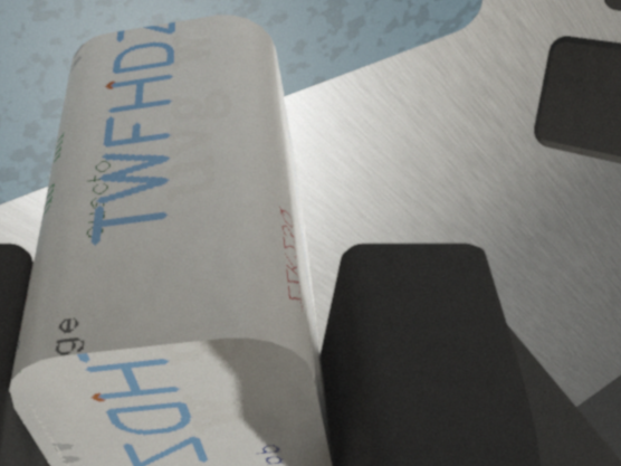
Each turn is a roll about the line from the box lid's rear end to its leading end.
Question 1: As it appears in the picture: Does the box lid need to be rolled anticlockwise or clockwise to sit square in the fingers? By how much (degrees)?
clockwise, 12°
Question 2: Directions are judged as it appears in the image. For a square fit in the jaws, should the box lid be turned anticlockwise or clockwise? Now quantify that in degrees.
clockwise, 12°
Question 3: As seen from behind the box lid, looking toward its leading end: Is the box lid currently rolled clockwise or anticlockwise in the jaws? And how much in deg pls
anticlockwise, 12°
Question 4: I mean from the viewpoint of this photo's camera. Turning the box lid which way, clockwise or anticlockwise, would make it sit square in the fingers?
clockwise
